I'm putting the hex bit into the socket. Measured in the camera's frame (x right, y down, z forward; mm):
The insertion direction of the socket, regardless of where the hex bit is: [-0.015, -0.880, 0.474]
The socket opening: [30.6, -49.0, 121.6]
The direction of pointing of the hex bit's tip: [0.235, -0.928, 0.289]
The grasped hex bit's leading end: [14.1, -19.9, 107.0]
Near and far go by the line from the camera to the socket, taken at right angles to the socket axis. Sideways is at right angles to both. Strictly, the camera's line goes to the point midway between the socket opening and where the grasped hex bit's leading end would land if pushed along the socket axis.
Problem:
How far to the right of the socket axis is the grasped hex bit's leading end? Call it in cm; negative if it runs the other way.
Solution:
-1.7

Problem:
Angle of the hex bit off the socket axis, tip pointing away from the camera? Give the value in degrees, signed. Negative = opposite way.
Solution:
-7

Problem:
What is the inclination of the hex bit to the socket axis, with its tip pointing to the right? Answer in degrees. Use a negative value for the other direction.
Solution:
17
